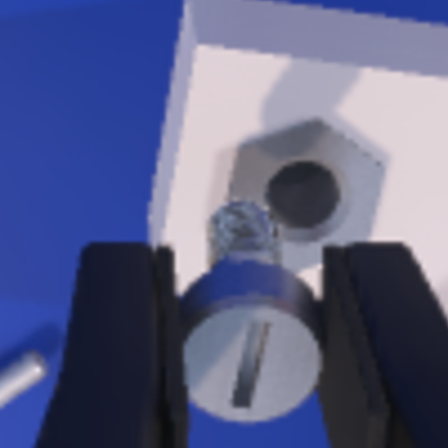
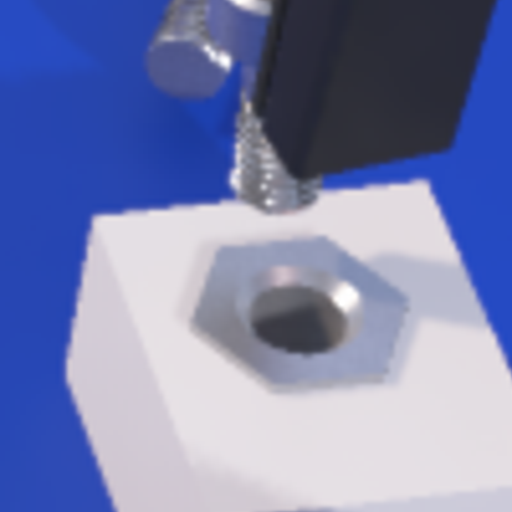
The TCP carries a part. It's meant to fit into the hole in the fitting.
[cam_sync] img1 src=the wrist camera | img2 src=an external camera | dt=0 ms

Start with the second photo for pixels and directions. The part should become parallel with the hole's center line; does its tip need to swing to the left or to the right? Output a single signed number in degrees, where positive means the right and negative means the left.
-4.5

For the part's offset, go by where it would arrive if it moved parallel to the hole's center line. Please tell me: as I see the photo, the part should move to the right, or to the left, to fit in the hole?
To the right

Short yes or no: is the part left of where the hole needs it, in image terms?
Yes

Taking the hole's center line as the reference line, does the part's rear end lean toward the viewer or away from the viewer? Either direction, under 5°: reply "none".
none

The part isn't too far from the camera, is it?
Yes, it is.

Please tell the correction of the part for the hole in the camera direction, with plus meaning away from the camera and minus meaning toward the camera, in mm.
-8.2 mm
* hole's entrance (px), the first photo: [303, 200]
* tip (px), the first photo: [241, 228]
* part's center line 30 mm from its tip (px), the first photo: [249, 351]
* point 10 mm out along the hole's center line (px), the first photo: [312, 231]
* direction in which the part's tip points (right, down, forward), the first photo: [0.06, -0.44, 0.90]
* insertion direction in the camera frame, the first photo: [0.01, -0.39, 0.92]
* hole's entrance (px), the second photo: [300, 309]
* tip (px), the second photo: [277, 188]
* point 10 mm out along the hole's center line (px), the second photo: [314, 243]
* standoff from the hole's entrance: 9.3 mm
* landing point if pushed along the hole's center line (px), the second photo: [264, 250]
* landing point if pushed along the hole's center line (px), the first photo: [236, 199]
